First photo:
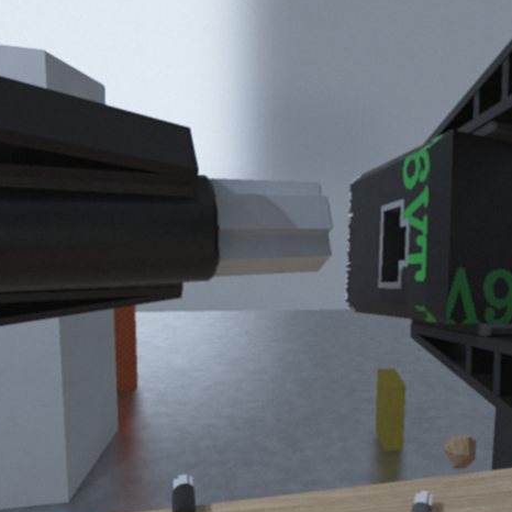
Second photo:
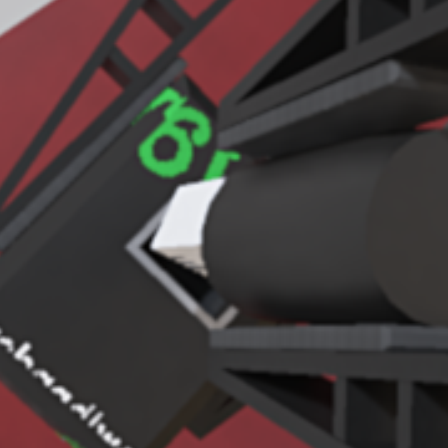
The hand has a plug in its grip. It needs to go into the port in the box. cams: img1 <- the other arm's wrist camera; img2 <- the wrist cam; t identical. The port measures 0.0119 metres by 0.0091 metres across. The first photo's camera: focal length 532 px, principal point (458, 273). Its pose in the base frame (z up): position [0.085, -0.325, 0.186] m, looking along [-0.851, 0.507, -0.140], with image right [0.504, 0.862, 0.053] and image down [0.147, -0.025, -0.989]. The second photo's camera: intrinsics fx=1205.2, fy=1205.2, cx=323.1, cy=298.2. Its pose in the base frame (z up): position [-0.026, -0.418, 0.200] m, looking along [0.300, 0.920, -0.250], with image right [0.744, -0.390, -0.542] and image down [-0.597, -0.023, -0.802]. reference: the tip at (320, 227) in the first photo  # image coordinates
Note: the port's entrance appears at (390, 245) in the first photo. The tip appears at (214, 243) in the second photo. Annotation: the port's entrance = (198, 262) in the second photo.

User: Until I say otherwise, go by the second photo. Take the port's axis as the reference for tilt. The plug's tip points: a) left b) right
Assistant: a

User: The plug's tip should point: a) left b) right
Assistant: b

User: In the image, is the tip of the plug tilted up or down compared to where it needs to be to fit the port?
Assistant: up

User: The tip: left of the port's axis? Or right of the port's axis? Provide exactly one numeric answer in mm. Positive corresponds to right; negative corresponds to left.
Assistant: -1.3

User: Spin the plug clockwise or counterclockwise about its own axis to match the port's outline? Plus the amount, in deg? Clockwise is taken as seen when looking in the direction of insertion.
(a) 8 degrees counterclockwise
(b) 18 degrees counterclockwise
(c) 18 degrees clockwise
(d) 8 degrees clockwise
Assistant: c

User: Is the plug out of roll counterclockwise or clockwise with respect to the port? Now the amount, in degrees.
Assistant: Counterclockwise, 18 degrees

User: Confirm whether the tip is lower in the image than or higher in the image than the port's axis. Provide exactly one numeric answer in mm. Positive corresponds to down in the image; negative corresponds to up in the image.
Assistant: -1.1

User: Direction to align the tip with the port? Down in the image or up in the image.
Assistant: Down
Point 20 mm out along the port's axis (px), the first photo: (260, 234)
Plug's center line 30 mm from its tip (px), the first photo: (73, 229)
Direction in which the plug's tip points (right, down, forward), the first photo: [0.84, -0.05, 0.53]
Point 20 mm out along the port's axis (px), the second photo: (252, 249)
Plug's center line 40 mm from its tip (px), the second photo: (412, 231)
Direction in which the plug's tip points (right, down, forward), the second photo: [-0.43, -0.02, 0.90]
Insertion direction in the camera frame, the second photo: [-0.35, 0.04, 0.94]
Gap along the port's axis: 11.6 mm
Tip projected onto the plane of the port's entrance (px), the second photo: (186, 252)
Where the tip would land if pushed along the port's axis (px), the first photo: (391, 234)
